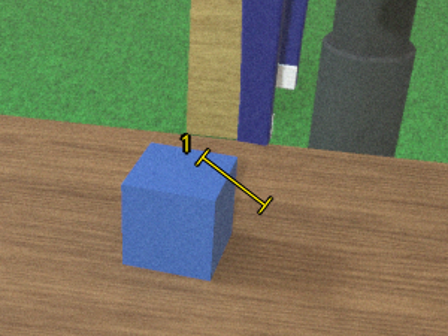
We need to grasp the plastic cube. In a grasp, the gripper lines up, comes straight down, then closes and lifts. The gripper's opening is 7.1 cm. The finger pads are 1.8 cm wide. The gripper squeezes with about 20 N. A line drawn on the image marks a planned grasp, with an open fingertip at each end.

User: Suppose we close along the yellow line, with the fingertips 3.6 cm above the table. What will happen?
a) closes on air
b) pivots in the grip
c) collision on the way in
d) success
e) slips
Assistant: e
